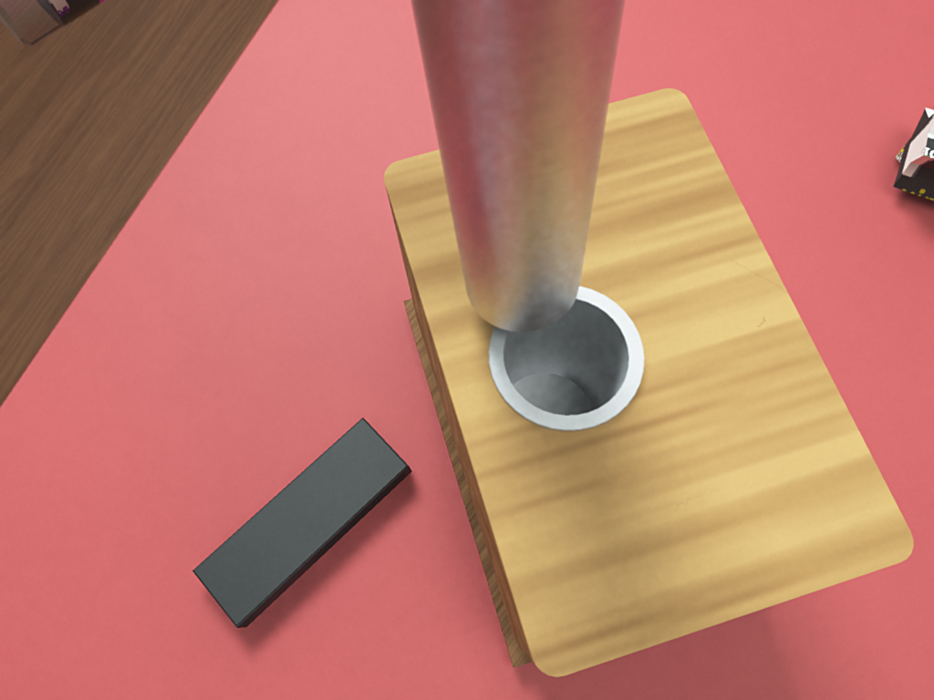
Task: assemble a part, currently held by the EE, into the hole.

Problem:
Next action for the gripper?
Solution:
Swing the part's back end 3.2 deg right, pivoting on its lower end. Shift the part 10.9 mm right and 10.4 mm to the near side. Then guide it straight in.

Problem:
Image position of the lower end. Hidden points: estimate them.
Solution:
[522, 282]

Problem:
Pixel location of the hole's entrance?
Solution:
[566, 354]

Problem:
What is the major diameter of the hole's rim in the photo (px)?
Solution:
126 px

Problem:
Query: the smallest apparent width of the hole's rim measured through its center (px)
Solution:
116 px

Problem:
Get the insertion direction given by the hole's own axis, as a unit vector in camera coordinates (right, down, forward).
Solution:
[0.02, 0.35, 0.94]

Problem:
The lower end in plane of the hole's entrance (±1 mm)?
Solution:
no

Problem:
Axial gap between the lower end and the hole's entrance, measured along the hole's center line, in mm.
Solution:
5.7 mm

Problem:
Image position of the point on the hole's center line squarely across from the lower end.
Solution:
[569, 344]

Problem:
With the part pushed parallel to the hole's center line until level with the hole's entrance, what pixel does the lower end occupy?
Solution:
[520, 295]
